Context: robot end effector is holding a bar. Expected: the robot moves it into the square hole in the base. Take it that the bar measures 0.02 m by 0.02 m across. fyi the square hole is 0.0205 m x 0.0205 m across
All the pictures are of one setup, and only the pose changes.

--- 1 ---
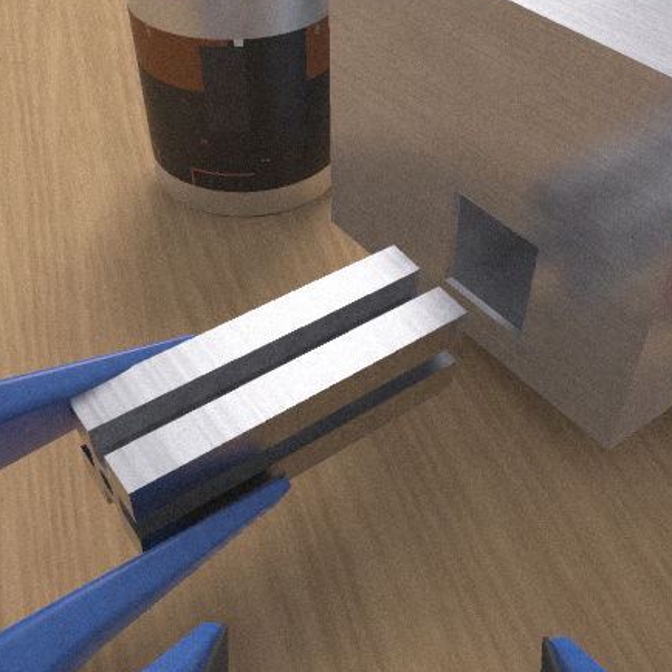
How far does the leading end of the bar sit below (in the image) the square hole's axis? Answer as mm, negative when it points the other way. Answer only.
2.9
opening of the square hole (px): (487, 265)

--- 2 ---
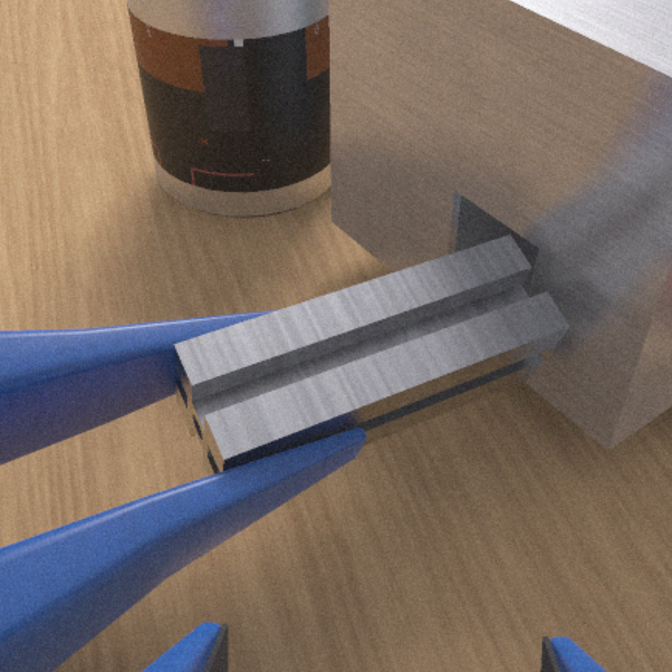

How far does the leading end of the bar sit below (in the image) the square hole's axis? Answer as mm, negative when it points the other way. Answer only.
10.0
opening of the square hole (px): (487, 265)

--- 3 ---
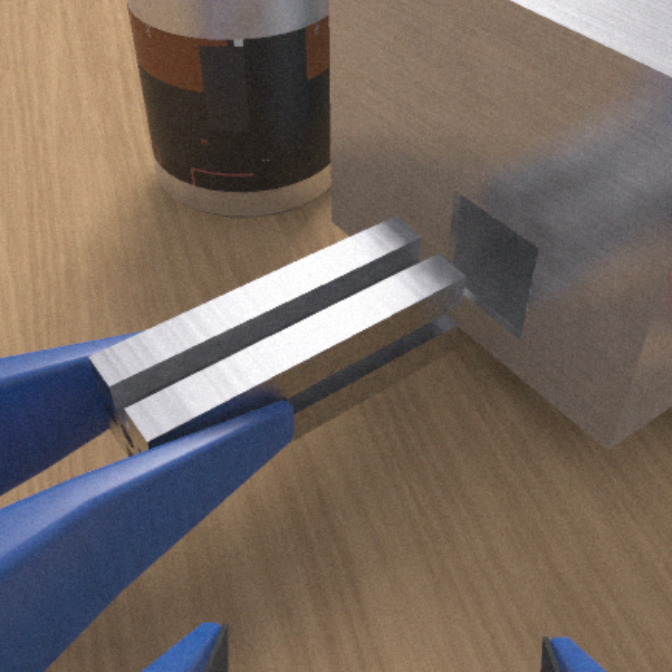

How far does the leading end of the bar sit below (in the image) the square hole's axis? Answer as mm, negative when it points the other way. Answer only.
-2.2
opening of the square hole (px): (487, 265)

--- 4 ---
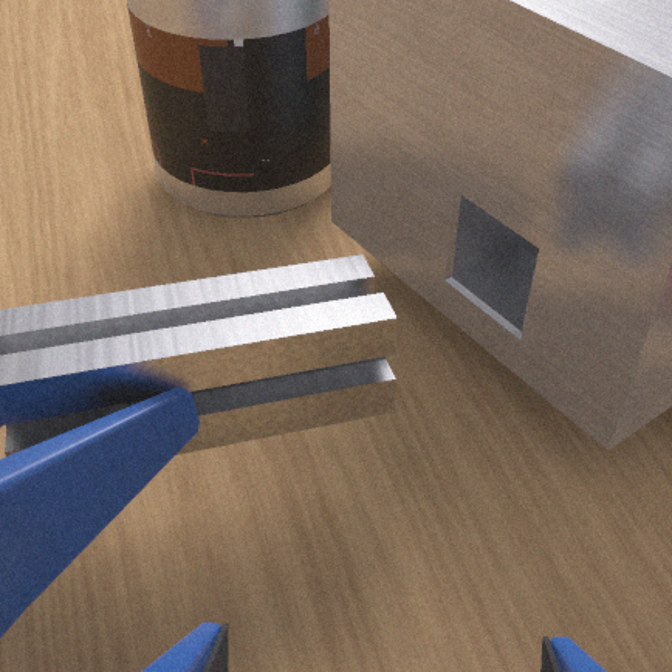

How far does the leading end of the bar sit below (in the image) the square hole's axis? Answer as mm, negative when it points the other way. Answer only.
1.8
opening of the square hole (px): (487, 265)

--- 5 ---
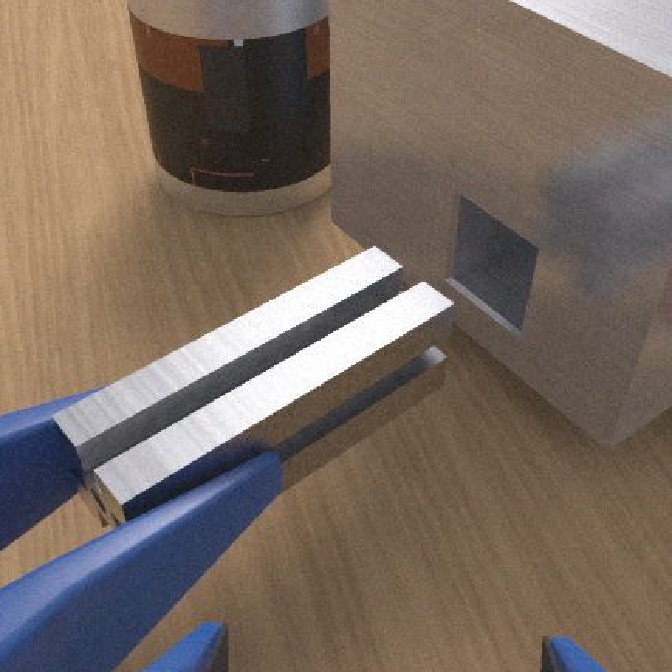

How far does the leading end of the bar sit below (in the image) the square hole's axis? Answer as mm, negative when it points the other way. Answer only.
1.8
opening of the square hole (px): (487, 265)

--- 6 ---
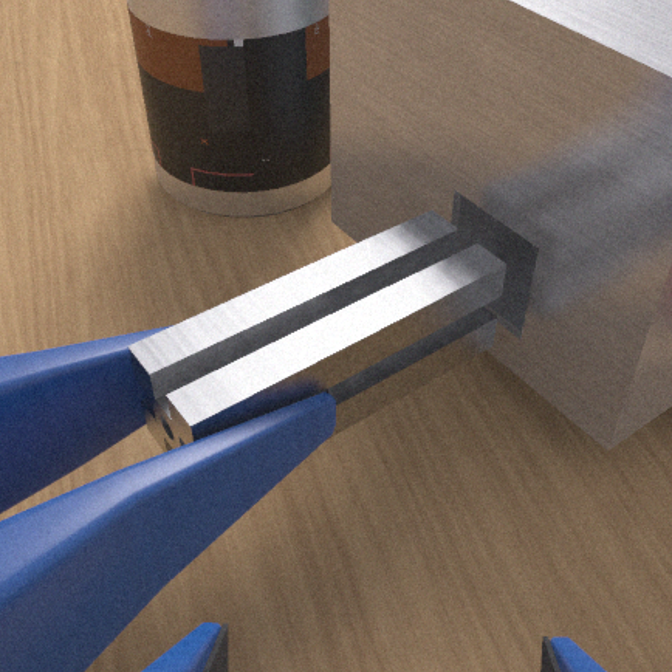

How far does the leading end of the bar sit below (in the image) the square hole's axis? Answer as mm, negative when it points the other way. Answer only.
0.0
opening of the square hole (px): (487, 265)

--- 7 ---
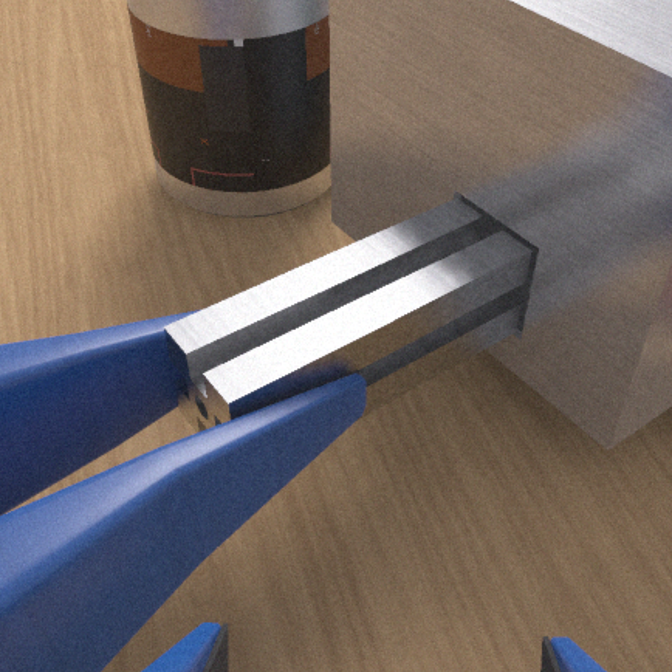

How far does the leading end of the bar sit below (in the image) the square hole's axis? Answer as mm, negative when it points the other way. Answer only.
-0.2
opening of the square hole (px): (487, 265)
